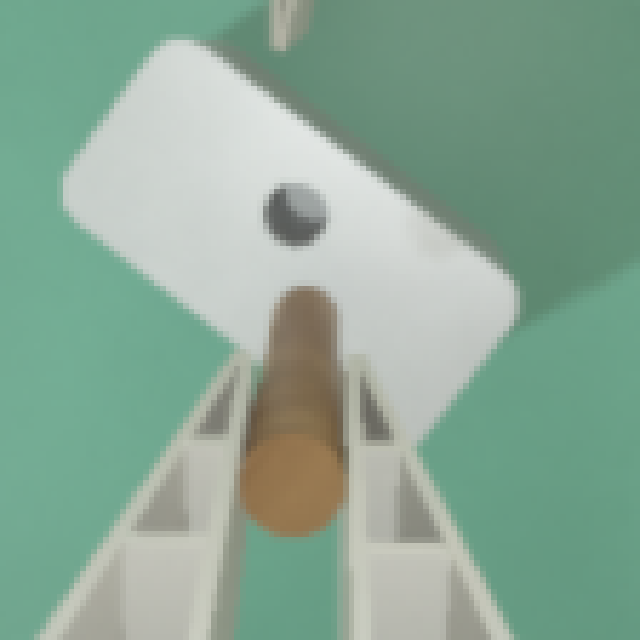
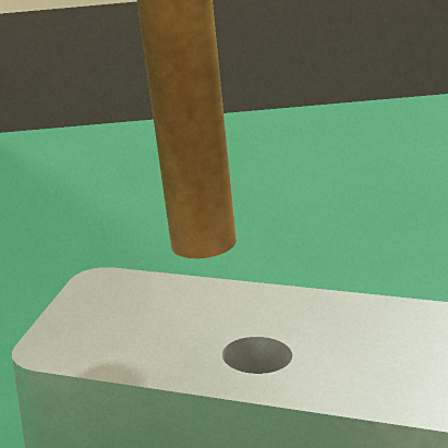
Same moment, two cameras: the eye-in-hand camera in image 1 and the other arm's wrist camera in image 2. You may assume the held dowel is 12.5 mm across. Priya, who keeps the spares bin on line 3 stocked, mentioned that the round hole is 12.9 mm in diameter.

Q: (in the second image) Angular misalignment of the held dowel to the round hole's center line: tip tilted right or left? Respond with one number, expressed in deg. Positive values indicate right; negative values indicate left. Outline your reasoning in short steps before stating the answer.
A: Tip at (203, 243)
30 mm back along its center line: (185, 90)
If it were straight, that would be at (200, 88)
The difference has a component of 14.9 px left
At about 5.73 px/mm, that's 14.9 / 5.73 = 2.6 mm
Its rear end leans asin(2.6 / 30) = 5° that way, so its tip points right
Final answer: 5
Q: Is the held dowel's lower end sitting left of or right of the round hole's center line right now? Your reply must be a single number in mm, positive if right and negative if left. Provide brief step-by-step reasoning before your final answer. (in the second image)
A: Tip at (203, 243), round hole at (257, 354)
Gap along the axis ≈ 16.3 mm
Pushed straight in, it lands at (205, 317)
Its miss has a component of 51.5 px left
Scale that way ≈ 5.24 px/mm
Offset = 51.5 / 5.24 = 9.8 mm
Final answer: -9.8
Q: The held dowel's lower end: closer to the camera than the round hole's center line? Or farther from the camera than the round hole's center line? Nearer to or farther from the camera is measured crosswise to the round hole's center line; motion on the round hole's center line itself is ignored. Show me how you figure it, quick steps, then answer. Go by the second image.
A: Tip at (203, 243), round hole at (257, 354)
Gap along the axis ≈ 16.3 mm
Pushed straight in, it lands at (205, 317)
Its miss has a component of 37.6 px farther from the camera
Scale that way ≈ 2.68 px/mm
Offset = 37.6 / 2.68 = 14.0 mm
Final answer: Farther
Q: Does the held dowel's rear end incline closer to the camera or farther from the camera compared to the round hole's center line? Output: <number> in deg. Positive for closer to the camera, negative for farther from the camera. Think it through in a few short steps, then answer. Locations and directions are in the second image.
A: If it were straight, the held dowel would be seen about 64° from end-on
It's seen about 64° from end-on
Its rear end leans 64 - 64 = 0°
Final answer: 0
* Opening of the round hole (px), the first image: (295, 214)
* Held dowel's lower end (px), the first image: (305, 319)
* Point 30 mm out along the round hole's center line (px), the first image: (275, 239)
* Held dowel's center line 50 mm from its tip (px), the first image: (298, 409)
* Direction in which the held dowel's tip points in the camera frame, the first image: [0.02, -0.07, 1.00]
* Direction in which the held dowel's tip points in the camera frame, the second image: [0.17, 0.85, 0.50]
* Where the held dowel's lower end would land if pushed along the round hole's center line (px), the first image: (314, 299)
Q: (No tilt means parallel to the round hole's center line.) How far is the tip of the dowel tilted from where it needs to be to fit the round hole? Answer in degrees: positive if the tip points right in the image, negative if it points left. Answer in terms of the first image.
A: -5°
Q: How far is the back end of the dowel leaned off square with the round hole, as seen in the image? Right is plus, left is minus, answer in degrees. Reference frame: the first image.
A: 5°
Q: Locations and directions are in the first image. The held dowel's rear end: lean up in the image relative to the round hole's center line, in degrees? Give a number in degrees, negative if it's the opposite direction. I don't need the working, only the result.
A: -1
